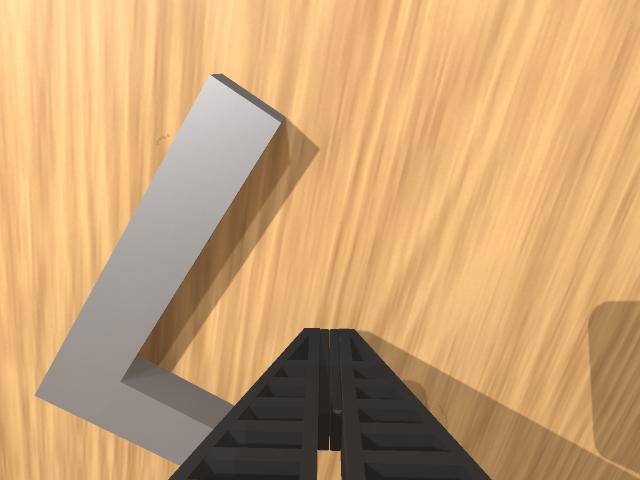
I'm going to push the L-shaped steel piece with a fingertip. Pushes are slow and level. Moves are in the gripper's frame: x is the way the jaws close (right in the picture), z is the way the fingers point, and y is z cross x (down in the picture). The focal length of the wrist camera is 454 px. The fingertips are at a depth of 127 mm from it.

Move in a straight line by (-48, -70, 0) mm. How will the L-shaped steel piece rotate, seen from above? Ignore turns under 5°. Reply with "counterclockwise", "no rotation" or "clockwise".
counterclockwise
